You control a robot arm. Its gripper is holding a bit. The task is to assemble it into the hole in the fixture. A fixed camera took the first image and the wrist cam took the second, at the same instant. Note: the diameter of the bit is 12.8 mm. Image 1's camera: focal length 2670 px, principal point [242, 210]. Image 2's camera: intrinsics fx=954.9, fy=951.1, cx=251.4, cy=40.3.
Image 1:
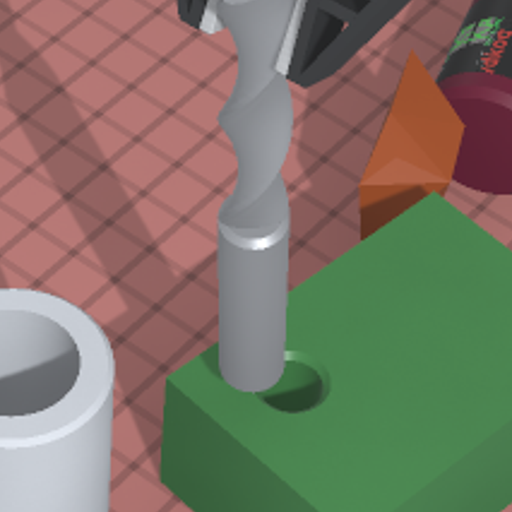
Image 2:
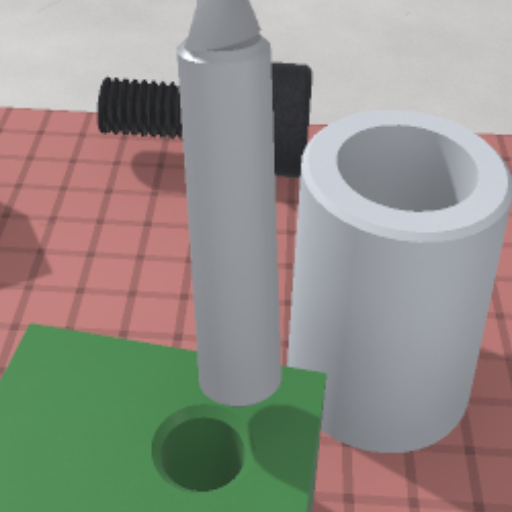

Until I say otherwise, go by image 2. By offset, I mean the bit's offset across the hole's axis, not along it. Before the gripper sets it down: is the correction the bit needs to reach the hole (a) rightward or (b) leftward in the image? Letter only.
b
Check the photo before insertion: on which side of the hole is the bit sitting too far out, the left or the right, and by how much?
The right, 5.6 mm
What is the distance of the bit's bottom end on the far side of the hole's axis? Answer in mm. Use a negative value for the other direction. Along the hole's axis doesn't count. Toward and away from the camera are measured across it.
6.3
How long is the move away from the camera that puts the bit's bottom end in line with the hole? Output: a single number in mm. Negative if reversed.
-6.3
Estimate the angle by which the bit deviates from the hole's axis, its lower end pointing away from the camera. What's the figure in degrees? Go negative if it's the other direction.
-11
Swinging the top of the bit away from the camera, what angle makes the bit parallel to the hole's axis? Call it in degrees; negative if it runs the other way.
-11
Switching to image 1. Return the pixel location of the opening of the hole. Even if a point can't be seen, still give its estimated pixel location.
[291, 381]
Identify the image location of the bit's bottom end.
[251, 366]
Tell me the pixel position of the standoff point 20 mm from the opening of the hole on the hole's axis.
[298, 316]
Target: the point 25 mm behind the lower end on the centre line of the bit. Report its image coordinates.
[252, 303]
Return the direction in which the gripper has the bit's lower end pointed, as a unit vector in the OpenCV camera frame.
[0.00, 0.52, 0.86]
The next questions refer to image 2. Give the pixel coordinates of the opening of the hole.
[203, 447]
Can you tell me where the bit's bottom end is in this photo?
[240, 384]
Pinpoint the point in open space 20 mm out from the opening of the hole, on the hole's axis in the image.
[203, 356]
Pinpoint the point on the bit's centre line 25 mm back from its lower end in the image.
[233, 244]
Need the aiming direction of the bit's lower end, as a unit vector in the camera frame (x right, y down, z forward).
[0.04, 0.94, 0.33]
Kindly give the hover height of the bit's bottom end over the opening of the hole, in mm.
6.7
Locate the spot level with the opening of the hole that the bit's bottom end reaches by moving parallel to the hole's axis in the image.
[239, 412]
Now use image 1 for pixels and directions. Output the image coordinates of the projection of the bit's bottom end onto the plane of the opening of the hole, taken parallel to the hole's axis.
[249, 387]
